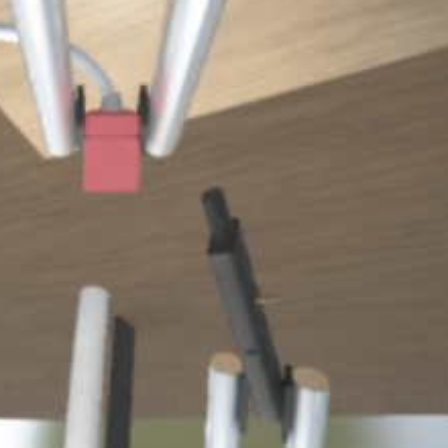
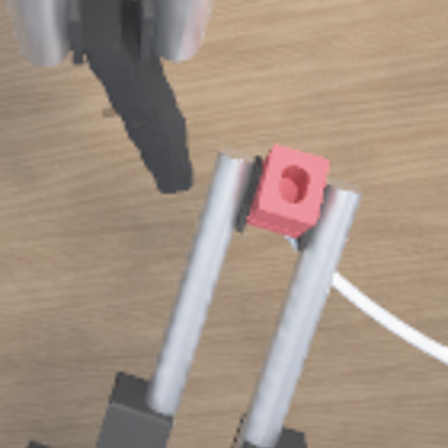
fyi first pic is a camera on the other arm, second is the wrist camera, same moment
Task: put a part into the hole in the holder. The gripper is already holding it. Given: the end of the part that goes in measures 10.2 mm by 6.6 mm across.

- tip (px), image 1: [211, 193]
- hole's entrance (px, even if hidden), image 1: [111, 183]
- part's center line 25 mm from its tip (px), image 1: [231, 261]
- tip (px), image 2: [182, 176]
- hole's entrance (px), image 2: [294, 183]
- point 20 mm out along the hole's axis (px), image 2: [311, 165]
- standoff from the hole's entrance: 1.6 mm
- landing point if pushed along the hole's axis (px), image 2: [182, 177]
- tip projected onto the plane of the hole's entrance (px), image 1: [211, 188]

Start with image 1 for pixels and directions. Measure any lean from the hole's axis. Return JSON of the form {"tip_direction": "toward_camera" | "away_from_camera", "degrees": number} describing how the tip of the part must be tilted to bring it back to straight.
{"tip_direction": "away_from_camera", "degrees": 9}

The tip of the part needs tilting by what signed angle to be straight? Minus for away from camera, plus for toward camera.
-9°

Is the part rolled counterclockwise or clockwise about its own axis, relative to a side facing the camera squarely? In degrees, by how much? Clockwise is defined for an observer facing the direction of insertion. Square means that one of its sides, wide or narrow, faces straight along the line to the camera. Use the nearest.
Unclear from this view: probably between 9° clockwise and 21° counterclockwise. A closer look or another angle would help.

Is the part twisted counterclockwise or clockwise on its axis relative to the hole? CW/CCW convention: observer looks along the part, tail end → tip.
counterclockwise

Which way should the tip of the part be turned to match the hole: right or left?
Right

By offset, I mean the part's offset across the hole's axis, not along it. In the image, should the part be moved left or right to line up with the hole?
Left

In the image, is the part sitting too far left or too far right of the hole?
Right

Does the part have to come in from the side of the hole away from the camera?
No

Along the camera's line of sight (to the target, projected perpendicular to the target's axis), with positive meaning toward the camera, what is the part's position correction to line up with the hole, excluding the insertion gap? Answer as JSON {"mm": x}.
{"mm": -3.9}

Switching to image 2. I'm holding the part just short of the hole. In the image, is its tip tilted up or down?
Down

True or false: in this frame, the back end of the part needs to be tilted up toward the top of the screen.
False
